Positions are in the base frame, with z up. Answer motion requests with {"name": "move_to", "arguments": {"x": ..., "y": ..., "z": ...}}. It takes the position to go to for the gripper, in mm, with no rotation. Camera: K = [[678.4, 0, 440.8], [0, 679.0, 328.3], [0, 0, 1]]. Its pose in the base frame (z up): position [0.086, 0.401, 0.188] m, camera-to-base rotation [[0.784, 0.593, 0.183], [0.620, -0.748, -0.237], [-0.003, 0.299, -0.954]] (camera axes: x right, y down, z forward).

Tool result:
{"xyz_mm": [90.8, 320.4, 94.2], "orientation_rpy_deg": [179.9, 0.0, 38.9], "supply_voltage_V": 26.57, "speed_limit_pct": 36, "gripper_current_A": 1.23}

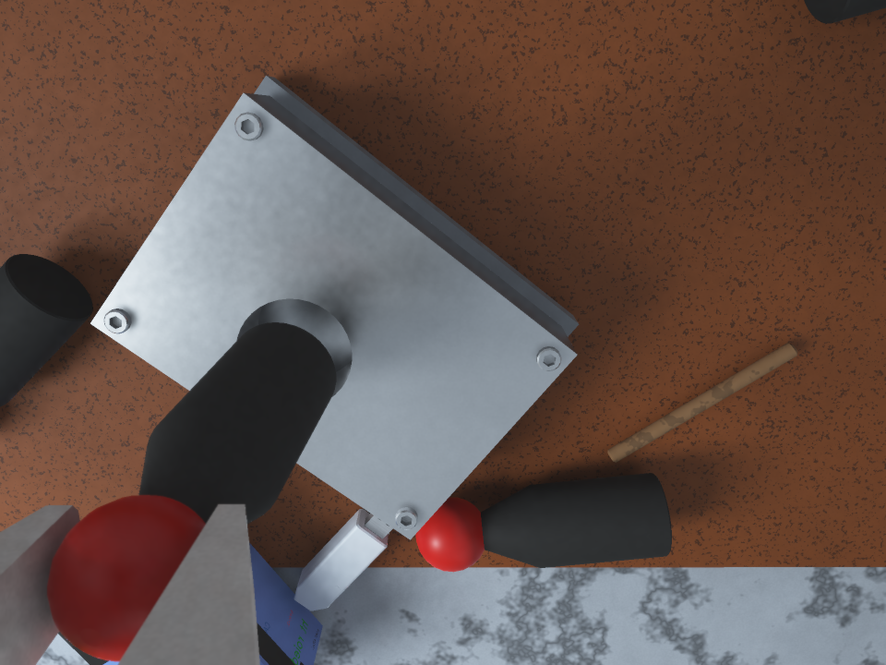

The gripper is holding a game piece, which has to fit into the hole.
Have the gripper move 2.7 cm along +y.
{"name": "move_to", "arguments": {"x": 90.8, "y": 347.4, "z": 94.2}}
